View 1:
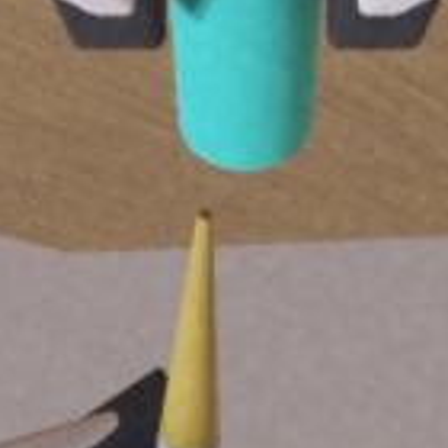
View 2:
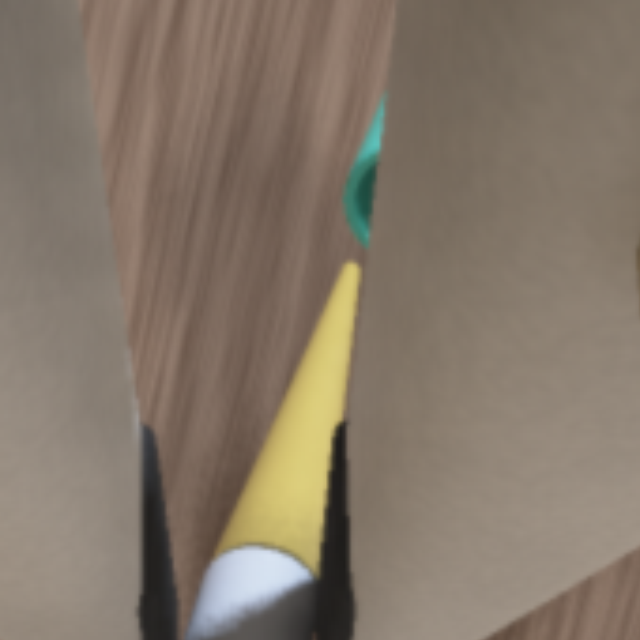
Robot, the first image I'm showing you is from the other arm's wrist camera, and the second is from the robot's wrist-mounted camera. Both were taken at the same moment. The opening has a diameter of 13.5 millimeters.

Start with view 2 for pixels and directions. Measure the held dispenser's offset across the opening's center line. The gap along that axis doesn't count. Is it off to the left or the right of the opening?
left
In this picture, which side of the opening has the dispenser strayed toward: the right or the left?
It has strayed toward the left.
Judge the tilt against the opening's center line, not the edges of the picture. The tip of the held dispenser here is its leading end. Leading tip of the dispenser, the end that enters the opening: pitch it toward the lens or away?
Toward the lens
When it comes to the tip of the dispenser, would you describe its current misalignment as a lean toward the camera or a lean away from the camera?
Away
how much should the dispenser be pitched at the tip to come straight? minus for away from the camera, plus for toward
+8°
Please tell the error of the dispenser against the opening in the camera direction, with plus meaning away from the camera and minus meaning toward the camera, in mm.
-4 mm
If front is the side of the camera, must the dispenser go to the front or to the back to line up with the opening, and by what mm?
To the back, 4 mm.
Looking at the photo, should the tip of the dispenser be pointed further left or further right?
It should be pointed further right.
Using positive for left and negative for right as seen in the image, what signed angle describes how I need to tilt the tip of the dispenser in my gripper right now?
-4°
